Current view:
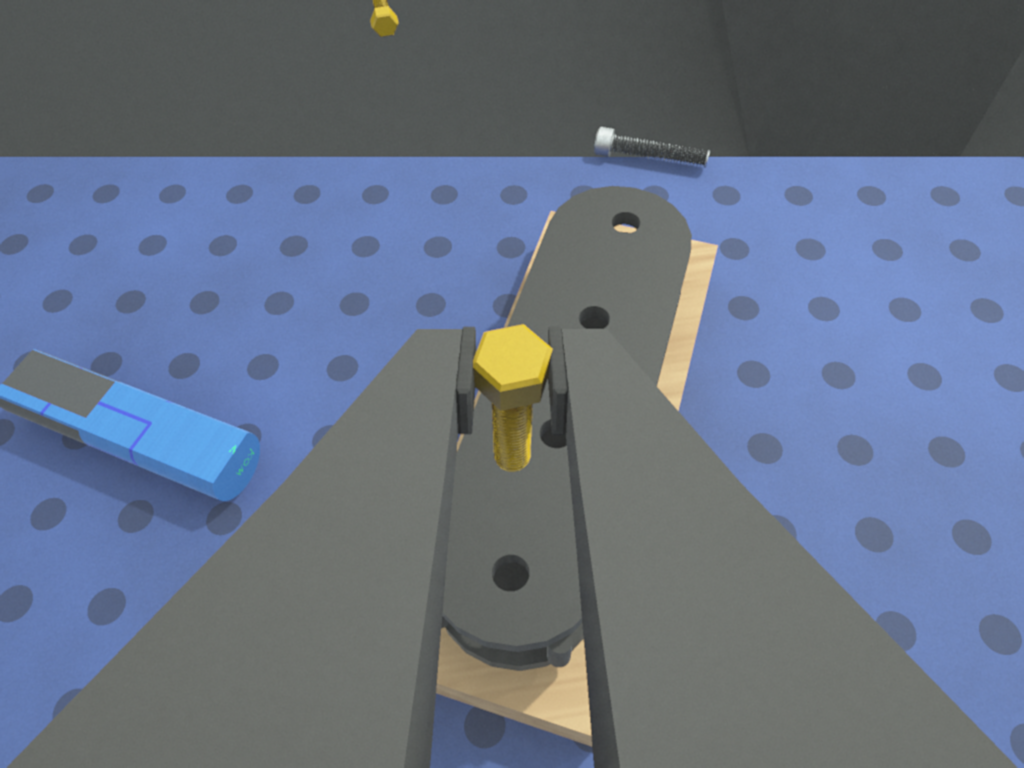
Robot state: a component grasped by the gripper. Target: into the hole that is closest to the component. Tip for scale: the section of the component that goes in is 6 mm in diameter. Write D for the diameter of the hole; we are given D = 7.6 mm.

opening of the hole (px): [510, 572]
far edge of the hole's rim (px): [509, 554]
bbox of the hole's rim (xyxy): [491, 554, 529, 591]
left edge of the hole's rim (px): [491, 574]
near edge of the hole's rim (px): [512, 591]
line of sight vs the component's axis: 25°
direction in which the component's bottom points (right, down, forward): [0.00, 0.51, 0.86]
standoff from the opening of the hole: 36.8 mm
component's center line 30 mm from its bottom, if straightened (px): [504, 351]
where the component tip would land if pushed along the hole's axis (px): [518, 538]

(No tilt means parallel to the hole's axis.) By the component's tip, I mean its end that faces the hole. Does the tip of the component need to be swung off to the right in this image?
Yes.

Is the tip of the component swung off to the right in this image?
No.

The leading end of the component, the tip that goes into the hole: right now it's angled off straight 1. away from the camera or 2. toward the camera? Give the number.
1

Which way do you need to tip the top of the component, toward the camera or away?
away

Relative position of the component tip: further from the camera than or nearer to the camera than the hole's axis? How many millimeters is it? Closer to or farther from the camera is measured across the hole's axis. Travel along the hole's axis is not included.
further, 7.0 mm

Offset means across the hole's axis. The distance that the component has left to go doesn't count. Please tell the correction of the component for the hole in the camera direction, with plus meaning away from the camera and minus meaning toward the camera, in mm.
-7.0 mm
